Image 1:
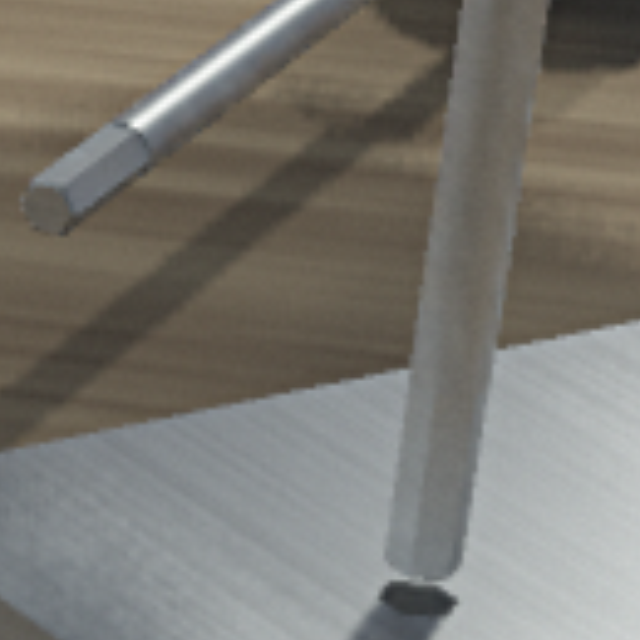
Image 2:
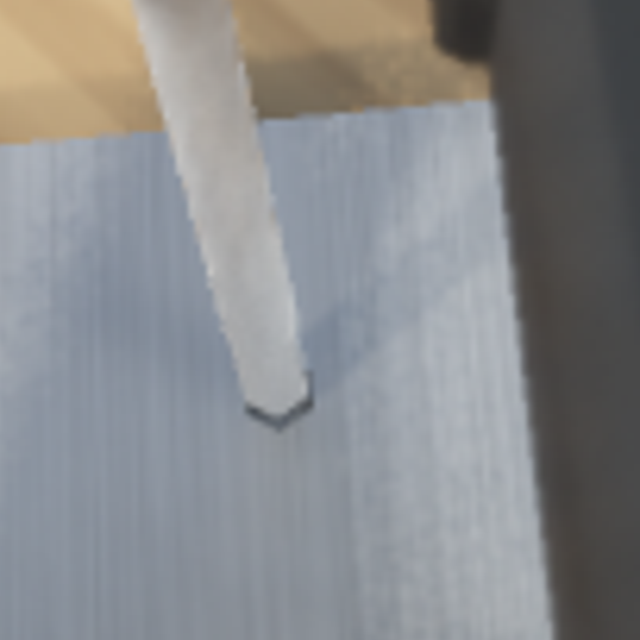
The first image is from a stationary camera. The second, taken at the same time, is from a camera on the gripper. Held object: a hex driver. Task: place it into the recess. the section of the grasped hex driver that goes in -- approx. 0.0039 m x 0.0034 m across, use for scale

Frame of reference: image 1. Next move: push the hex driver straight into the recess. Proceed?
Yes. It's lined up and straight, so guide it straight in.
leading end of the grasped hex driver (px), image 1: (422, 566)
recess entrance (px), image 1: (418, 599)
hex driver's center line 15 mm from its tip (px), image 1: (463, 285)
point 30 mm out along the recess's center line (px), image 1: (502, 22)
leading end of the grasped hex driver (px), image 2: (275, 383)
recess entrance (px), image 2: (278, 392)
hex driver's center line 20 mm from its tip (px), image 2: (242, 249)
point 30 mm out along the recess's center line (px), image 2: (227, 183)
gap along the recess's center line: 1.8 mm
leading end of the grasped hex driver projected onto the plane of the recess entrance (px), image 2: (278, 394)
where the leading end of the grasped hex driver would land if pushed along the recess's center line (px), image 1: (417, 598)
